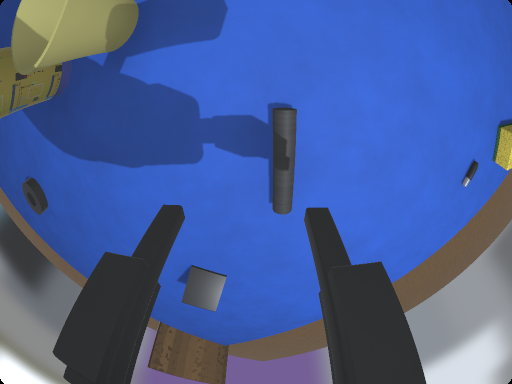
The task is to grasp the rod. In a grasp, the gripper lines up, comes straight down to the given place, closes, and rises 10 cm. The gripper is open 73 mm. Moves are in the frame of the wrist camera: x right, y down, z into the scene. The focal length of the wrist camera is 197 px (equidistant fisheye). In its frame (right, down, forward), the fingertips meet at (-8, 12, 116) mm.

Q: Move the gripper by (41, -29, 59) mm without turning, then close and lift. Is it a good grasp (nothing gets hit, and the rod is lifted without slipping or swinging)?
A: Yes.

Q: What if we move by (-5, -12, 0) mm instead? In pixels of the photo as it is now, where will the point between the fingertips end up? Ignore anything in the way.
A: (234, 192)

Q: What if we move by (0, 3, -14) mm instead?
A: (241, 221)
